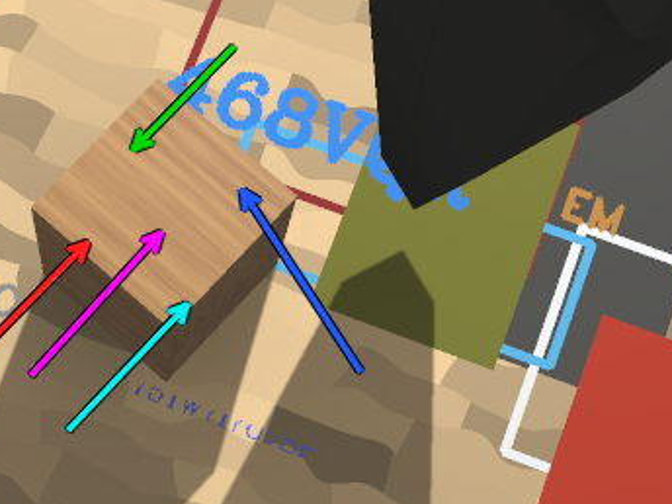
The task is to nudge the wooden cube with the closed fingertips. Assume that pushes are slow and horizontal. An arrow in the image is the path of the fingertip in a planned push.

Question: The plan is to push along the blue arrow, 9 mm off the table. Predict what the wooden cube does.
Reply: It slides, and turns counterclockwise by about 50° (seen from above).
